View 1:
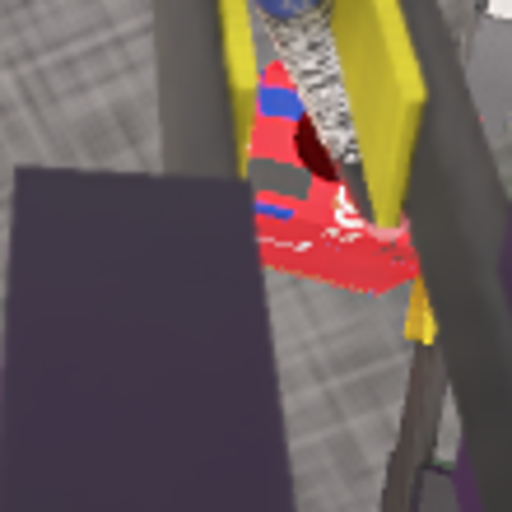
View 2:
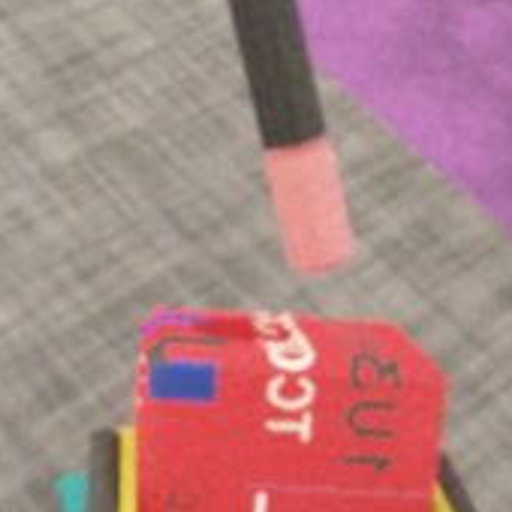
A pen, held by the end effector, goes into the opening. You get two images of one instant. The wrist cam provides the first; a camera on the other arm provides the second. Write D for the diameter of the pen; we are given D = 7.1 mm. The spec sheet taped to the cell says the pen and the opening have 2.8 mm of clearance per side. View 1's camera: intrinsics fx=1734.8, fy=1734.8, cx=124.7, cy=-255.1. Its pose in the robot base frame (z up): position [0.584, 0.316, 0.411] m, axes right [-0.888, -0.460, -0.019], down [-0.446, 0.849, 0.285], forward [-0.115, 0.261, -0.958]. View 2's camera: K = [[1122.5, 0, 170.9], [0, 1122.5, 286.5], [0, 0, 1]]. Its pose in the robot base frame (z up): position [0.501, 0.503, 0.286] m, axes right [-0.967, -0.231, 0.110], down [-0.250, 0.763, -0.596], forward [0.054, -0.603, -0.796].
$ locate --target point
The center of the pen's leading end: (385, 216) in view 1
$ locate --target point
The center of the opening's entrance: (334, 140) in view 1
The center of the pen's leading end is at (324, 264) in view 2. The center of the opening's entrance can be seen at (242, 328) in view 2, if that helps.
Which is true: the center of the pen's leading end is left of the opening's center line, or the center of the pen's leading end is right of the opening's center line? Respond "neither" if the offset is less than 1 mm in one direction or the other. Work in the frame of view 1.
right

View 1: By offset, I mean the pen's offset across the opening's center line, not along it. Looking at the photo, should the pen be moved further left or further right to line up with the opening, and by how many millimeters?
Further left, 4 mm
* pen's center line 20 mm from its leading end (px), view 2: (282, 89)
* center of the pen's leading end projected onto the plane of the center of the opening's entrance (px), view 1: (366, 228)

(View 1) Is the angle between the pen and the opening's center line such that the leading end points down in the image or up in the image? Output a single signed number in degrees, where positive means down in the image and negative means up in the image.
0
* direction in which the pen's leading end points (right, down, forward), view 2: [0.26, 0.93, 0.27]
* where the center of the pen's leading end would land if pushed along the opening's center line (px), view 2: (314, 356)
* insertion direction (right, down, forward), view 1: [-0.14, 0.41, 0.90]

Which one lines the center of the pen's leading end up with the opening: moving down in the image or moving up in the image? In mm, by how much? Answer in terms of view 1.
up, 13 mm

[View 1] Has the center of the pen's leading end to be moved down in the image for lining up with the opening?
no

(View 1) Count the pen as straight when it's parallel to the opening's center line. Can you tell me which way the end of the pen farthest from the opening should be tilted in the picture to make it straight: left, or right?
Right
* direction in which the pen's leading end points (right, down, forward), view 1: [0.20, 0.41, 0.89]
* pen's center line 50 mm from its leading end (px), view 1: (356, 144)
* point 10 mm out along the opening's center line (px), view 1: (351, 126)
